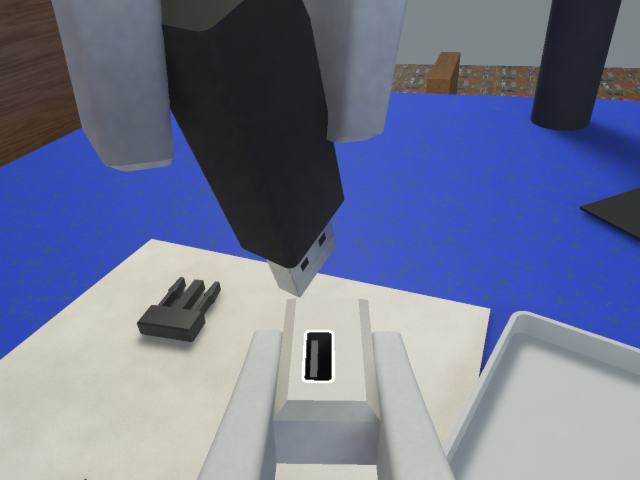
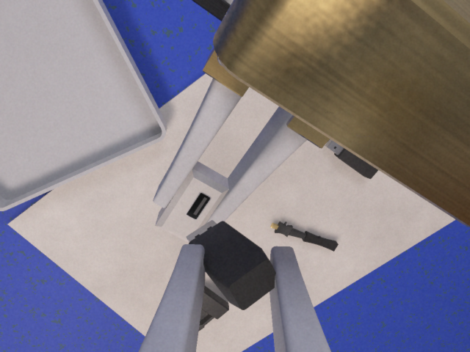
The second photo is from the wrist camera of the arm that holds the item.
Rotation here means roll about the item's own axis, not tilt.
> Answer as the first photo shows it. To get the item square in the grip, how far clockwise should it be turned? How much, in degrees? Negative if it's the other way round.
+28
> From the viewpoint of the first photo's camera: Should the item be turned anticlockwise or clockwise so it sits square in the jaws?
Clockwise
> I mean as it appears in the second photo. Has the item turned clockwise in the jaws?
No
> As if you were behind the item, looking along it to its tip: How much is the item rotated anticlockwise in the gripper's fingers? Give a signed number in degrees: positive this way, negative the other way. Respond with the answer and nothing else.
+28
